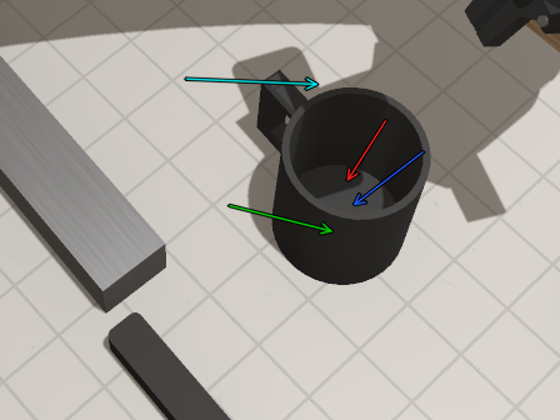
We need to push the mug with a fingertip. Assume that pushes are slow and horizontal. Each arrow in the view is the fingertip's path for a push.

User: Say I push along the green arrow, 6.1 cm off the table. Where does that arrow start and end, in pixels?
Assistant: From (229, 205) to (331, 230)

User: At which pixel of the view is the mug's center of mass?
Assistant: (337, 184)

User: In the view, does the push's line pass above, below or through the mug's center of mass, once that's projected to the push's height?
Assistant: Below it

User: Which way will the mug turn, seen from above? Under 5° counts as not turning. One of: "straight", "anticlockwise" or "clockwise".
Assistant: anticlockwise
